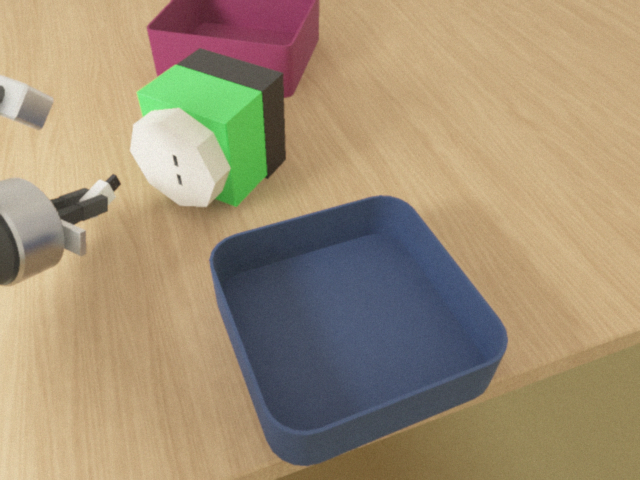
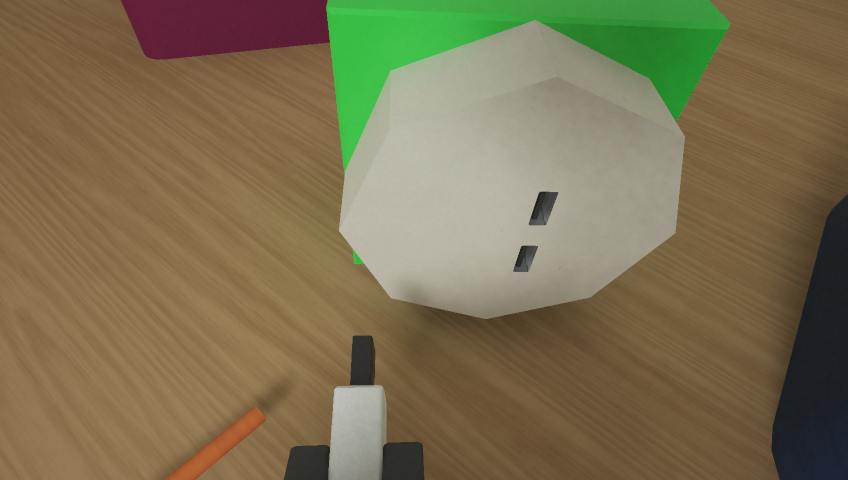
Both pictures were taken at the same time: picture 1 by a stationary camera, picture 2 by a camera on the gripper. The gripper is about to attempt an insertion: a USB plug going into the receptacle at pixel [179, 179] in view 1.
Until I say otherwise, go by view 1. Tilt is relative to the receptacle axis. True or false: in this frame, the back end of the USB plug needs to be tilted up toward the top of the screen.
True

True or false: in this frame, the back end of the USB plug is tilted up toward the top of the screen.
False

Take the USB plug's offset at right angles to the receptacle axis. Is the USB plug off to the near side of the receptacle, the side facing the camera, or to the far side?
far

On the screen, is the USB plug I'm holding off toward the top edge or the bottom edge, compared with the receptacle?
top

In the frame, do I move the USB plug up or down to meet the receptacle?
down

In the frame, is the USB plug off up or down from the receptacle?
up

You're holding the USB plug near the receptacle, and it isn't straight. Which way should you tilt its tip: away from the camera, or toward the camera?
away

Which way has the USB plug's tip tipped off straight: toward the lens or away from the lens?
Toward the lens, by 6°.
